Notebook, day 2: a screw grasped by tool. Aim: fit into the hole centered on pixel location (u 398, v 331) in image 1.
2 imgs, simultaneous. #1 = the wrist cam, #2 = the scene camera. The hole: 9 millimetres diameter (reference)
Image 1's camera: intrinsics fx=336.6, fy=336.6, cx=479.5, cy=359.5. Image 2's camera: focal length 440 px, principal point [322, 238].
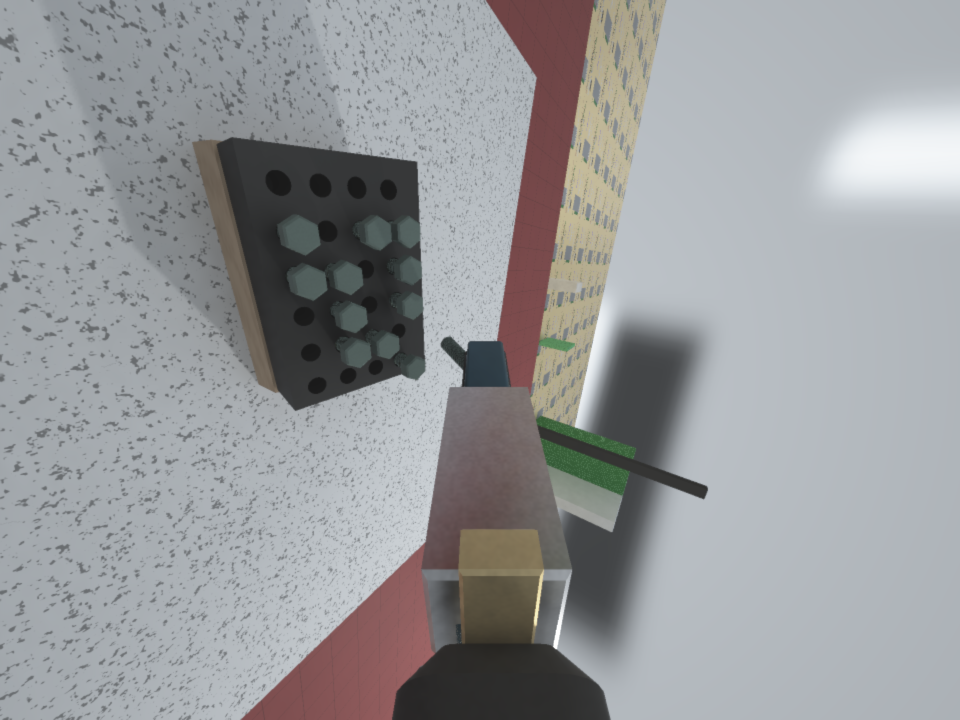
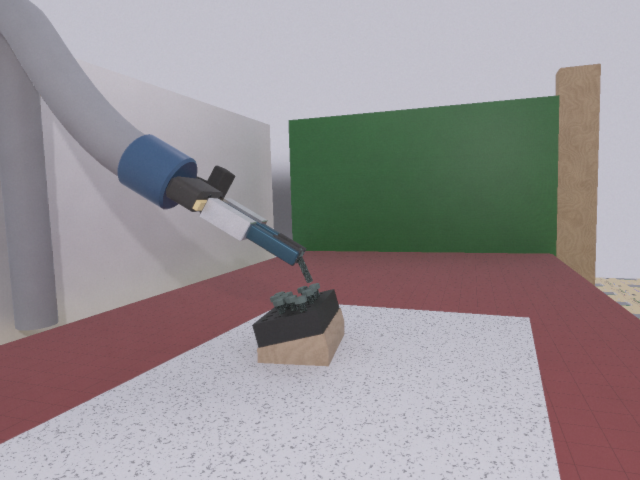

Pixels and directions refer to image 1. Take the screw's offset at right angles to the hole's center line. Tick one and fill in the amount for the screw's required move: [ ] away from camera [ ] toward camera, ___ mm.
Toward camera, 9.9 mm
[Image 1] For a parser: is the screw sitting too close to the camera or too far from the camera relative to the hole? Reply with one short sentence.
It is too far from the camera.
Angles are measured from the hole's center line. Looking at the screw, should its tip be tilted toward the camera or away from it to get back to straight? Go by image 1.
away
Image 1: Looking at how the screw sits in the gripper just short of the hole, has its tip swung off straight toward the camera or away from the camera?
Its tip has swung 6° toward the camera.
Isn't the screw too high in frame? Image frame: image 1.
Yes
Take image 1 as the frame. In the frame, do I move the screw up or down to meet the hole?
down
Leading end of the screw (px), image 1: [446, 342]
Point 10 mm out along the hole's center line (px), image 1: [408, 335]
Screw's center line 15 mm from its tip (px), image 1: [462, 358]
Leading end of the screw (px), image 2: [310, 281]
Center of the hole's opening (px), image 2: [307, 307]
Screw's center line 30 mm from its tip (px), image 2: [299, 258]
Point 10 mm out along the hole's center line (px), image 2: [305, 298]
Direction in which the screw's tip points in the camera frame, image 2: [0.38, 0.87, 0.31]
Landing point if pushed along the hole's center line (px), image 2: [316, 305]
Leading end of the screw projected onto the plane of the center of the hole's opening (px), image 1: [415, 328]
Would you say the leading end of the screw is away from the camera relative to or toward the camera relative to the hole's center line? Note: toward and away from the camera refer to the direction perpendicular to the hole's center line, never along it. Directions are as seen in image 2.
Toward
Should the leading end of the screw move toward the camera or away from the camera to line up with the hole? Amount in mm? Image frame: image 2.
Away, 4.0 mm
